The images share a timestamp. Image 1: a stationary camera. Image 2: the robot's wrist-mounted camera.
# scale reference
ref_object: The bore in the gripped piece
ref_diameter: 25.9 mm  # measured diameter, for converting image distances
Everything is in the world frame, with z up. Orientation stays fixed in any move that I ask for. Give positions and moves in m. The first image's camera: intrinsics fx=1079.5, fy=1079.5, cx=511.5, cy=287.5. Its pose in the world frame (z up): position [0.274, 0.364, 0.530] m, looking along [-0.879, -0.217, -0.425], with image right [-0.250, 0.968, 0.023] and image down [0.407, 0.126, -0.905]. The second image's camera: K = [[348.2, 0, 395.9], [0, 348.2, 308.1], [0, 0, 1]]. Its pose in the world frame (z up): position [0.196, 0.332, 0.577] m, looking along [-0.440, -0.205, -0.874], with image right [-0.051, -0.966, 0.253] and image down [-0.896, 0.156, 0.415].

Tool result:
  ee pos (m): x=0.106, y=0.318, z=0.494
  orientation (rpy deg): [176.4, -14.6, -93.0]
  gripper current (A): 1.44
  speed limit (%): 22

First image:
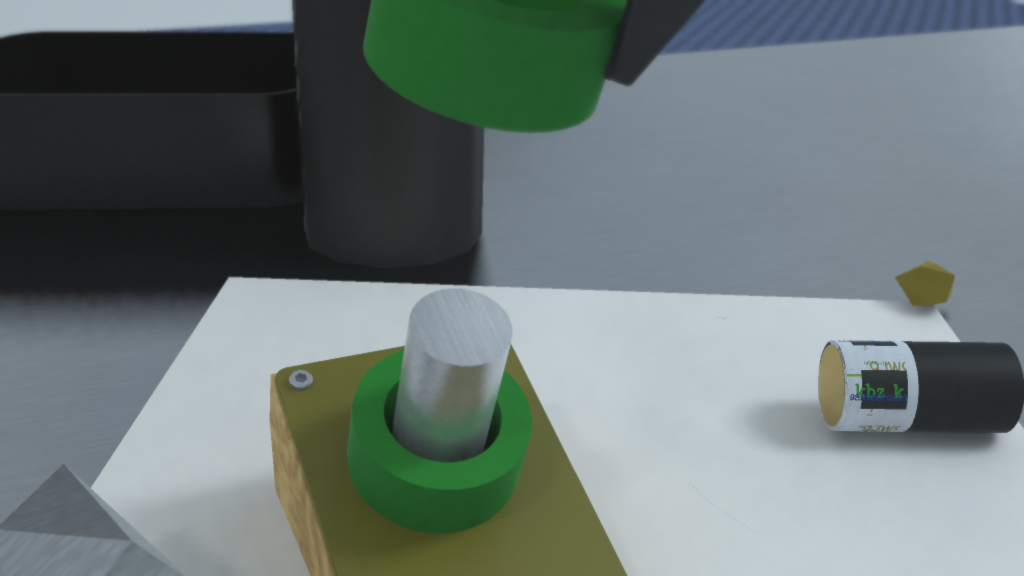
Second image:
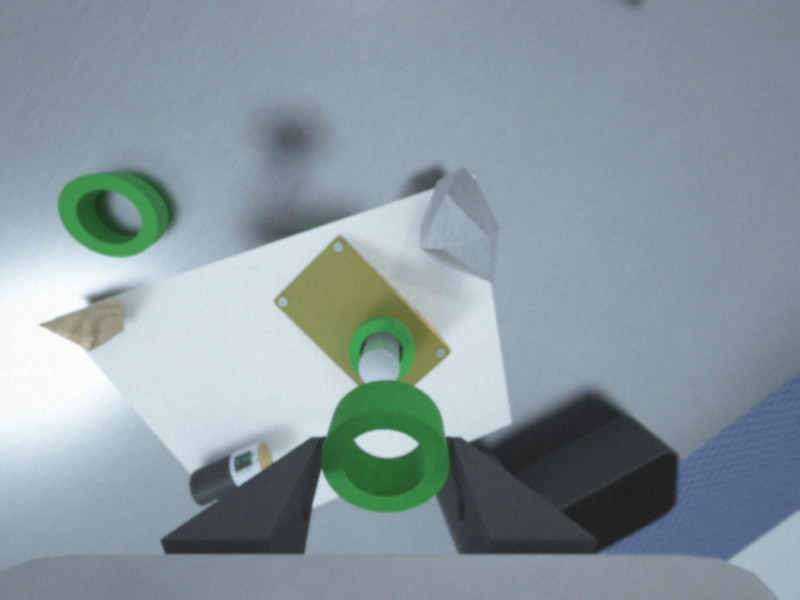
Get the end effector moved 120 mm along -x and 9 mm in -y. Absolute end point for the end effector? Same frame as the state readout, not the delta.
x=-0.014, y=0.309, z=0.494
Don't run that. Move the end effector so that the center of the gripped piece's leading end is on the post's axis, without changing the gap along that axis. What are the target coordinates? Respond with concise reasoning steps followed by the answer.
Now at x=0.106, y=0.318, z=0.494
Move by x=0.002, y=0.005, z=-0.002
x: 0.106 + 0.002 = 0.108
y: 0.318 + 0.005 = 0.323
z: 0.494 - 0.002 = 0.492
Answer: x=0.108, y=0.323, z=0.492
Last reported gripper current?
1.44 A
